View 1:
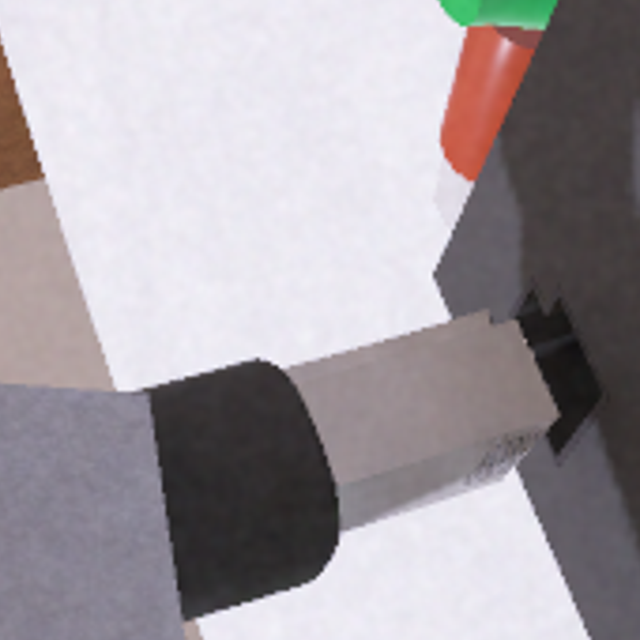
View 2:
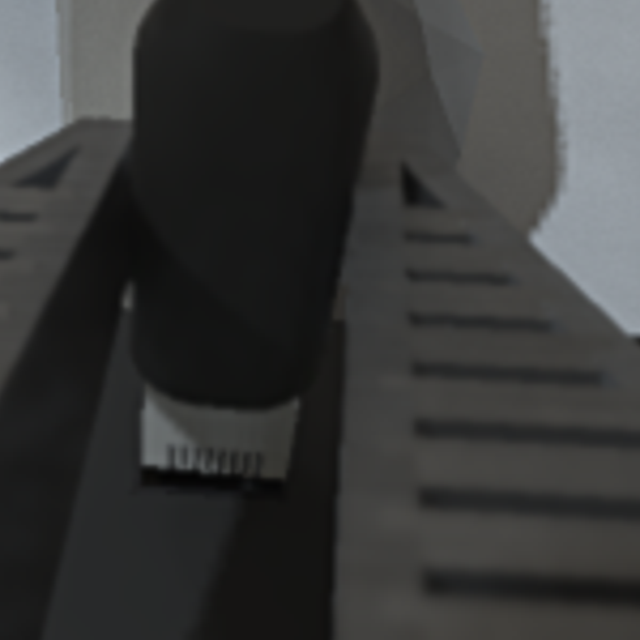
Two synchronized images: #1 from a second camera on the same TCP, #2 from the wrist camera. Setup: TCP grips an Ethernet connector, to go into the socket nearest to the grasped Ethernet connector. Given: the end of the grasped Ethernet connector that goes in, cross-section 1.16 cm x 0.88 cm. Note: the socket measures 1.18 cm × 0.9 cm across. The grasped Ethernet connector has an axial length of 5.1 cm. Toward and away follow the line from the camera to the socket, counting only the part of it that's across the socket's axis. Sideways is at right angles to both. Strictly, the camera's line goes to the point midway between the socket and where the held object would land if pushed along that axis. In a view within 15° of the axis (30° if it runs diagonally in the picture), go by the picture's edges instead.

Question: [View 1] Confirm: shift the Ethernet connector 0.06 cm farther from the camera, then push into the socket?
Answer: Not yet. Tilt the Ethernet connector's tail end 5° farther from the camera, pivoting on its tip. Then make that move, and slide it straight in.
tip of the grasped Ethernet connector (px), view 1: [511, 402]
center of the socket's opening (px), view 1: [558, 379]
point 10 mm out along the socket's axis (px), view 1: [413, 427]
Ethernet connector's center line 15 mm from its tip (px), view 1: [291, 469]
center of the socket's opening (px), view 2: [214, 452]
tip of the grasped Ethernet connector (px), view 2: [217, 436]
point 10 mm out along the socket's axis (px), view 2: [209, 388]
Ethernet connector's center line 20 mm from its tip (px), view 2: [232, 298]
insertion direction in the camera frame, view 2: [-0.01, 0.70, 0.71]
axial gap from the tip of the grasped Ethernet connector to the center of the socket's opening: 0.36 cm
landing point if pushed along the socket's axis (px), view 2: [219, 459]
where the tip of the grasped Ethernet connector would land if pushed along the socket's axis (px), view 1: [563, 384]
